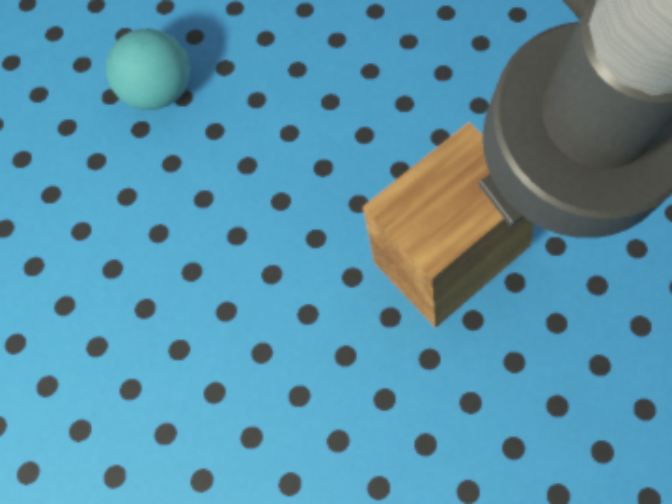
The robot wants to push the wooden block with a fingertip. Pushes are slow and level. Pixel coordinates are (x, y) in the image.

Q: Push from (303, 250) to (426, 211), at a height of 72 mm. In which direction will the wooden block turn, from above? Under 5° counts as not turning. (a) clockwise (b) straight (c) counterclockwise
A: b

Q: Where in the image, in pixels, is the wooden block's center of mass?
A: (451, 227)

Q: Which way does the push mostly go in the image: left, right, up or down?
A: right
